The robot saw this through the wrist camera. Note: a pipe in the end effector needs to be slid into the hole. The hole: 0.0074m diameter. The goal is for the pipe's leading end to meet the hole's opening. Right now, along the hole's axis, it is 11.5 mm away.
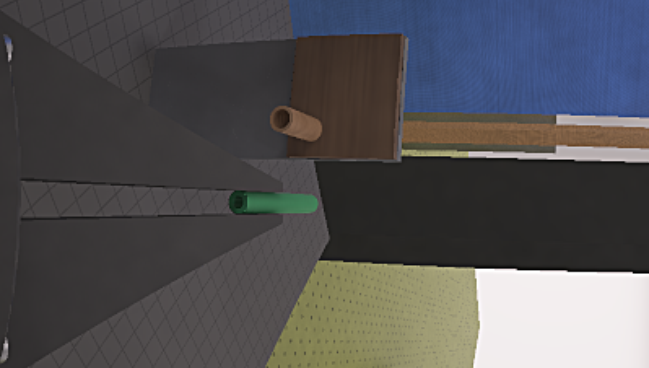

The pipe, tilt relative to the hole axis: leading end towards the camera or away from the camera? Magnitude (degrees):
Away, 1°

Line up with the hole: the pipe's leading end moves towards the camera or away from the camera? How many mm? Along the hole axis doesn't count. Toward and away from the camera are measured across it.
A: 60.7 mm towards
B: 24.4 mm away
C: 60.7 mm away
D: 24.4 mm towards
B

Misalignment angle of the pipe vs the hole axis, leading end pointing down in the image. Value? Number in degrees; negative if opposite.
-1

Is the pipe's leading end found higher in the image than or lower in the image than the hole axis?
Lower

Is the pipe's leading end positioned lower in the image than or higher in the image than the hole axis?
Lower
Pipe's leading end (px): (309, 203)
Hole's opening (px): (281, 118)
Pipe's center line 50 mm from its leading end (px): (243, 202)
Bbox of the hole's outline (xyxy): [272, 109, 289, 128]
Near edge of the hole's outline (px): (289, 120)
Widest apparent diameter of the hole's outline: 20 px
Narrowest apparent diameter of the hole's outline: 17 px
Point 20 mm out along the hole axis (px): (257, 110)
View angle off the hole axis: 27°
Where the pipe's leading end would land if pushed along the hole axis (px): (321, 204)
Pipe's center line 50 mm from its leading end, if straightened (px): (240, 199)
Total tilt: 2°
